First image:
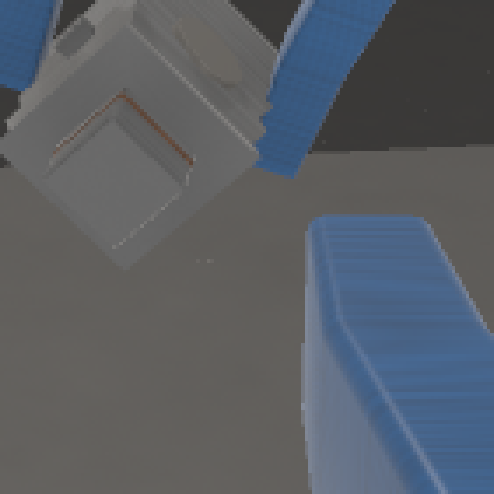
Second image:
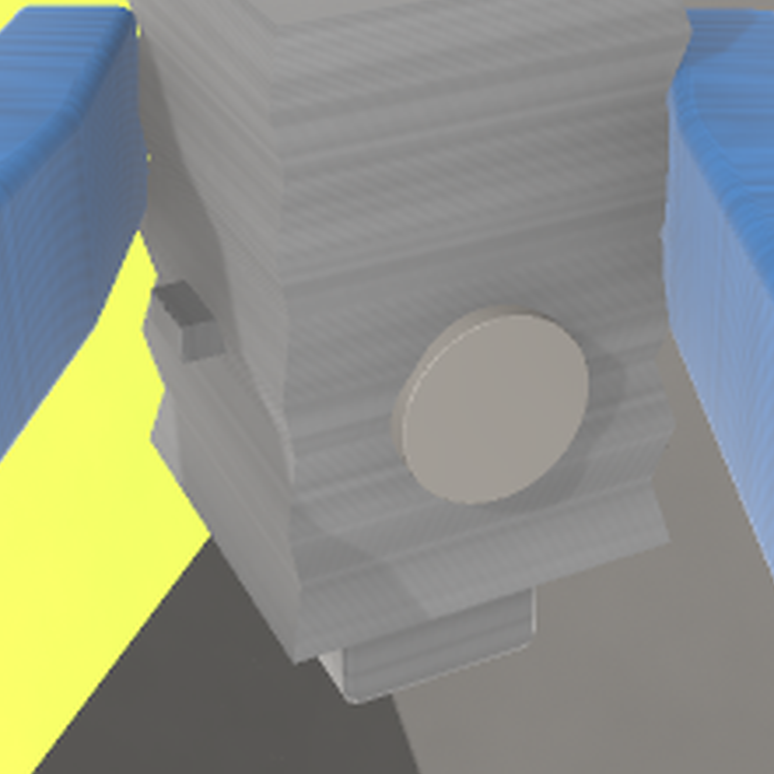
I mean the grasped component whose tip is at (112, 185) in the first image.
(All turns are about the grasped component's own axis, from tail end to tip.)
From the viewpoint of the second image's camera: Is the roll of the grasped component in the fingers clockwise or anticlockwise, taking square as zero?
anticlockwise

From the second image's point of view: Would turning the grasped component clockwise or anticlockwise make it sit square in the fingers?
clockwise

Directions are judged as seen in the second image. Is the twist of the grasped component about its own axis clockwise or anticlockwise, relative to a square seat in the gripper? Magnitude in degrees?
29 degrees anticlockwise
